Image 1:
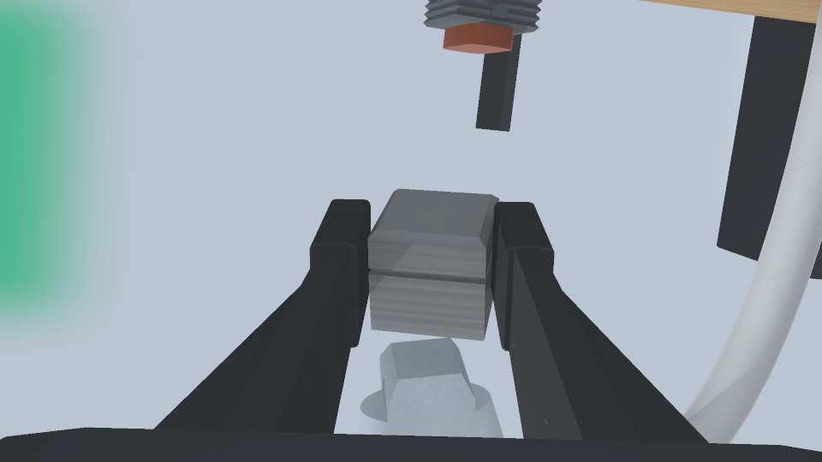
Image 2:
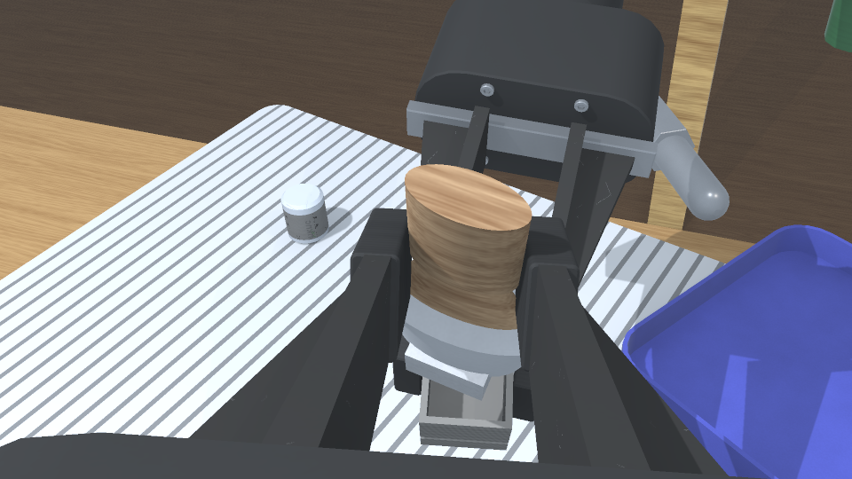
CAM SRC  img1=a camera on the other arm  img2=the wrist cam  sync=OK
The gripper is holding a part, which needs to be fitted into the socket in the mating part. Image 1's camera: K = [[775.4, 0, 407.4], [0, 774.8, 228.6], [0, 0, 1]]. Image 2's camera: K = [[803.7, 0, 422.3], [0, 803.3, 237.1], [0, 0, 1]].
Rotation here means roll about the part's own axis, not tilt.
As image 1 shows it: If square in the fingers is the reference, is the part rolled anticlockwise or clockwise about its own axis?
anticlockwise

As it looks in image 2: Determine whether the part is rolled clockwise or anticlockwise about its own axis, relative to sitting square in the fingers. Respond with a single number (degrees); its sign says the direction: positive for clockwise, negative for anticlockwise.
+19.5

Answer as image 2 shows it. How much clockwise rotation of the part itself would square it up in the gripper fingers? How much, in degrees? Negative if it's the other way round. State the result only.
-19.5

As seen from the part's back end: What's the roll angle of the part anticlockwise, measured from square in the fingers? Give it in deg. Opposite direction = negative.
-19.5
